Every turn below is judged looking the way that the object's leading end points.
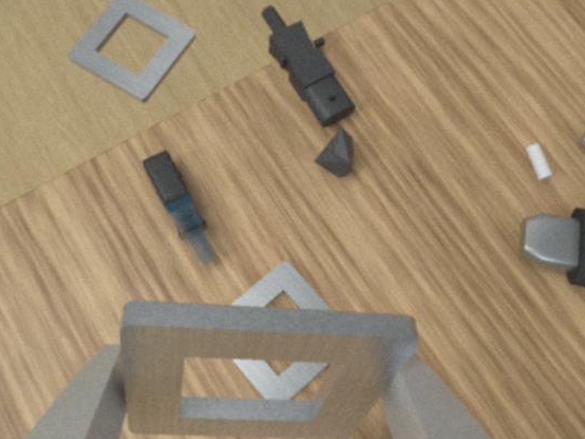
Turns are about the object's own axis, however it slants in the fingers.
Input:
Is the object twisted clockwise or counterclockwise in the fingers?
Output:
clockwise
